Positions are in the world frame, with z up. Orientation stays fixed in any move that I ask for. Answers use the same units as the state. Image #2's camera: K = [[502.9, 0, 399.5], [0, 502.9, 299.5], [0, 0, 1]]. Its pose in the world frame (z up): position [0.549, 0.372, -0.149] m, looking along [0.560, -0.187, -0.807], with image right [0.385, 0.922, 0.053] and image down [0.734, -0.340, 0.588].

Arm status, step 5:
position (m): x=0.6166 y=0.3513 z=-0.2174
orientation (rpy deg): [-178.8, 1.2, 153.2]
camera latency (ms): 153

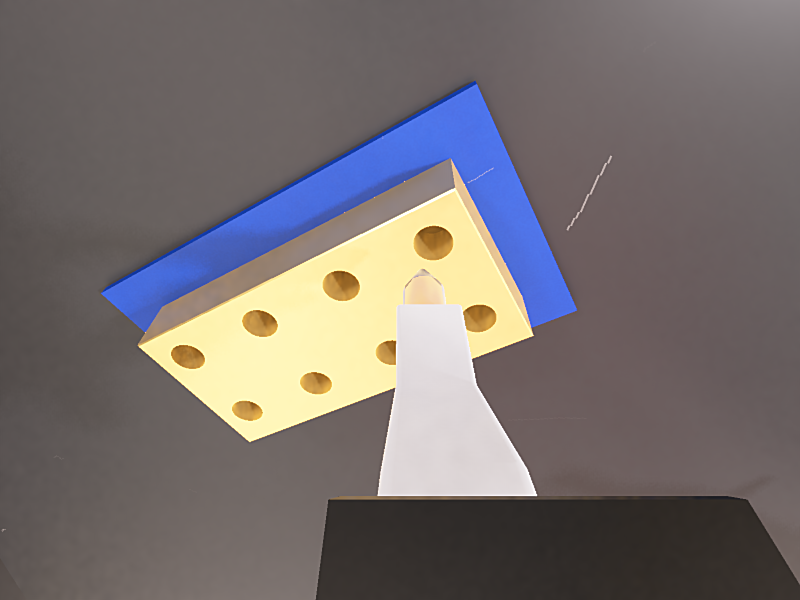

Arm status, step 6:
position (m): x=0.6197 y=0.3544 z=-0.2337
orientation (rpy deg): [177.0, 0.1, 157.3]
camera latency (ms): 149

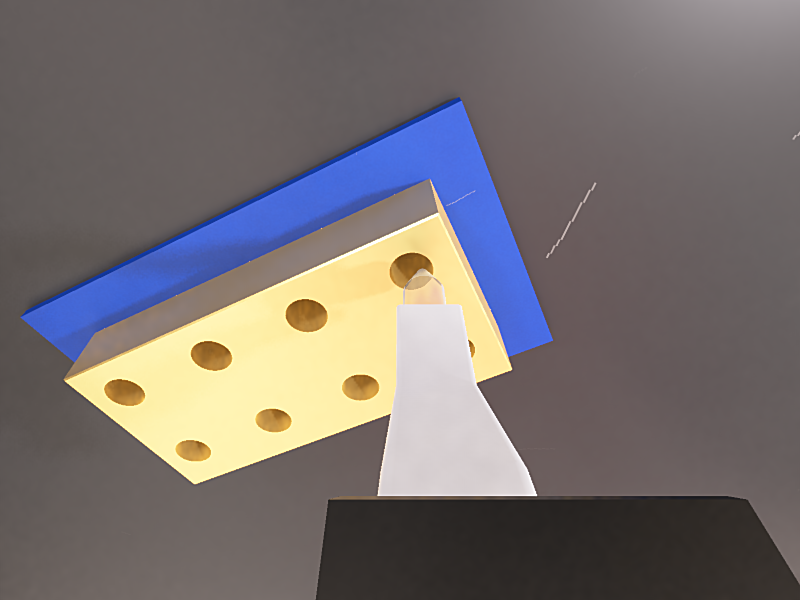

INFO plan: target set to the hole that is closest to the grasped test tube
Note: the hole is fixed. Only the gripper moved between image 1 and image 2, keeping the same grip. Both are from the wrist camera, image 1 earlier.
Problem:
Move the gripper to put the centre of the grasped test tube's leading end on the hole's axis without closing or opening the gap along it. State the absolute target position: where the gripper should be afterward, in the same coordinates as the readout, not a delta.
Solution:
x=0.6201 y=0.3514 z=-0.2337
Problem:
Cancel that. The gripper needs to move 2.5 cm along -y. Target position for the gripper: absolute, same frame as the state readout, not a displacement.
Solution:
x=0.6197 y=0.3294 z=-0.2337
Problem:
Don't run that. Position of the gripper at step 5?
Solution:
x=0.6166 y=0.3513 z=-0.2174
